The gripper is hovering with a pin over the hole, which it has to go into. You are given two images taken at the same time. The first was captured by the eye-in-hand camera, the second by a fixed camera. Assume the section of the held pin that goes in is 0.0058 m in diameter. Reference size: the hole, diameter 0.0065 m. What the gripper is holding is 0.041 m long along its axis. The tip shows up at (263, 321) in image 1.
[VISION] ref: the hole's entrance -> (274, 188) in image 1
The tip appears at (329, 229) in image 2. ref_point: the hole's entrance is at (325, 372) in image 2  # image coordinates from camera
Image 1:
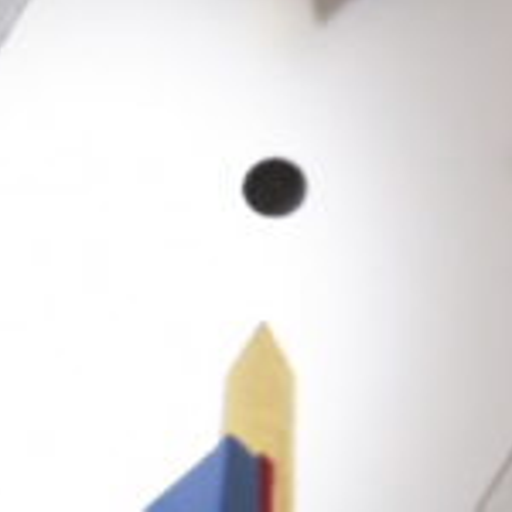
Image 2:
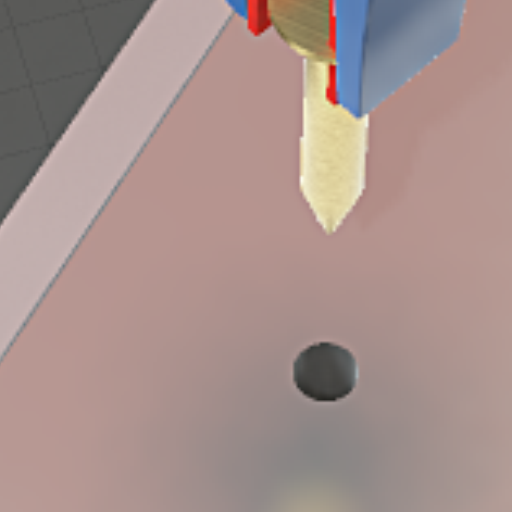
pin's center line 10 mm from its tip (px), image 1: (258, 394)
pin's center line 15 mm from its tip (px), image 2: (334, 147)
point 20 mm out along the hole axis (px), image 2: (329, 268)
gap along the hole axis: 26 mm
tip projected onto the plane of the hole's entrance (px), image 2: (324, 363)
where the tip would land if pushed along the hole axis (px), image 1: (273, 178)
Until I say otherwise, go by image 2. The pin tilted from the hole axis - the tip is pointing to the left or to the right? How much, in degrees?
left, 0.4°
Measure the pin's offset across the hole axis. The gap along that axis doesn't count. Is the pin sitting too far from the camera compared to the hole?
Yes
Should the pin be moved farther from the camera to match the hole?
No
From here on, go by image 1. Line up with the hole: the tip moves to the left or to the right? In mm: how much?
0 mm
